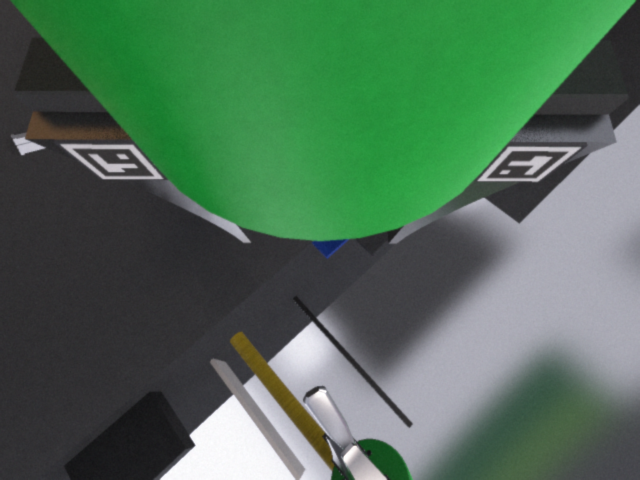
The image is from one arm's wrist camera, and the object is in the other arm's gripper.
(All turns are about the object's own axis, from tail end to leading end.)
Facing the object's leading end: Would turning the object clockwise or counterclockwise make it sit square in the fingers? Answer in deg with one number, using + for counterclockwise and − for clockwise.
15

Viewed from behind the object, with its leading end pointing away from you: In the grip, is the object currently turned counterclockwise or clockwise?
Counterclockwise
